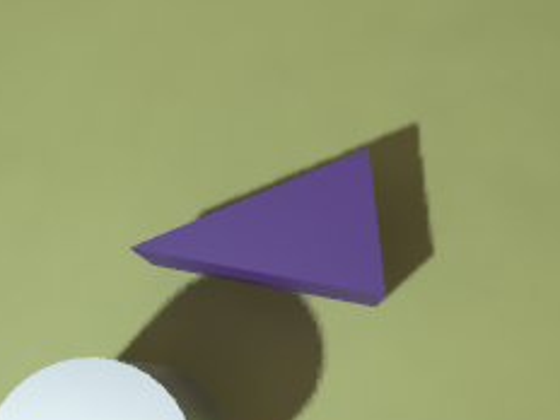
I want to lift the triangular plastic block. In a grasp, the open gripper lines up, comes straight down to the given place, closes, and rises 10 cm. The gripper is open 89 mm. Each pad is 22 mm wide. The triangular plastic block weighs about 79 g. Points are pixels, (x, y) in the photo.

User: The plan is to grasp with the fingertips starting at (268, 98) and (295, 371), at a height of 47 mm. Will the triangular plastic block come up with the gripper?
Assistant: No.
